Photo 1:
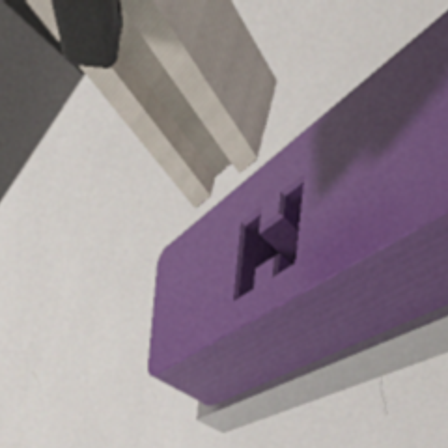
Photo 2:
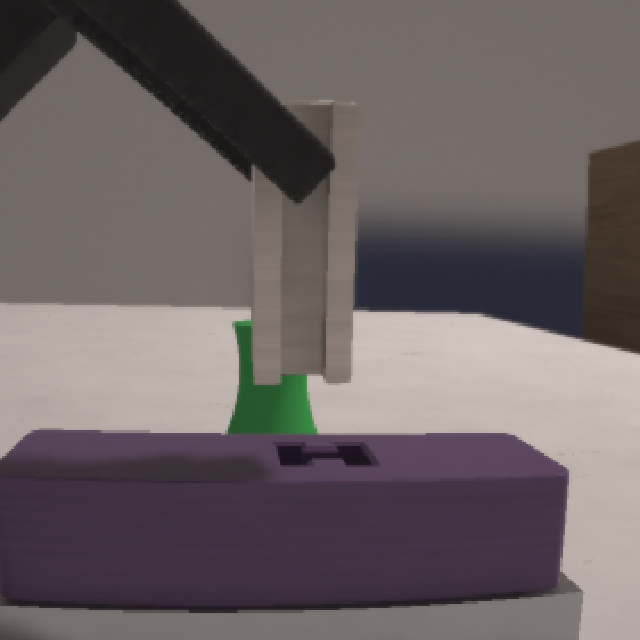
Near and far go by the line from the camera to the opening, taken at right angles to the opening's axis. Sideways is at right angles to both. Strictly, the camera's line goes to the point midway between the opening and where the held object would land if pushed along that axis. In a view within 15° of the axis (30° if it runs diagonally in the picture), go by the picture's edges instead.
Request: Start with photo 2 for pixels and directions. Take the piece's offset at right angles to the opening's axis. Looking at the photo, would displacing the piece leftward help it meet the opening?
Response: No
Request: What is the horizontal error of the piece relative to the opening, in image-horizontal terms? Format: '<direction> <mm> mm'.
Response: left 5.1 mm
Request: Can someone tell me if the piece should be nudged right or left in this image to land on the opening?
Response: It should be nudged right.
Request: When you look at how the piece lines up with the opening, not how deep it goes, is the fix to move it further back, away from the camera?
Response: Yes
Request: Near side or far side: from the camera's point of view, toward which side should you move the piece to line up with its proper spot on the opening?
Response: Far side
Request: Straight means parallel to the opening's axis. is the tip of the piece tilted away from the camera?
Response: yes
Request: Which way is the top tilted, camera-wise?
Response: Toward the camera.
